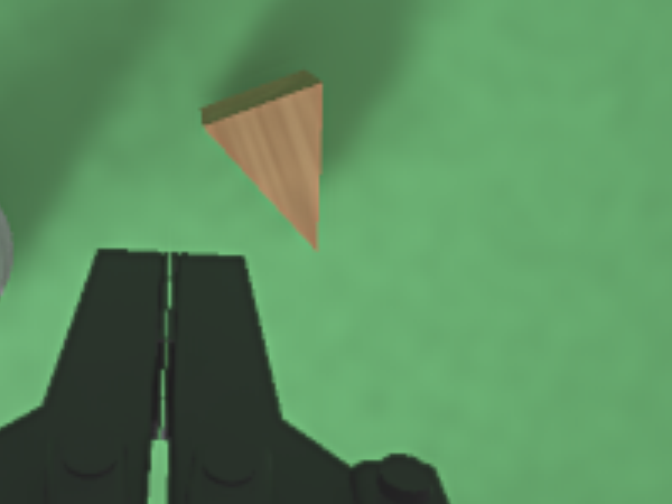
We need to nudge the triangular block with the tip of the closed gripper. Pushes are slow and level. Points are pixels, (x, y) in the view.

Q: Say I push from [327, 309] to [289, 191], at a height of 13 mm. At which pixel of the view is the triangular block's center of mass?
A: [274, 142]

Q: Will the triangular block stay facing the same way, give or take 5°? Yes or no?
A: Yes
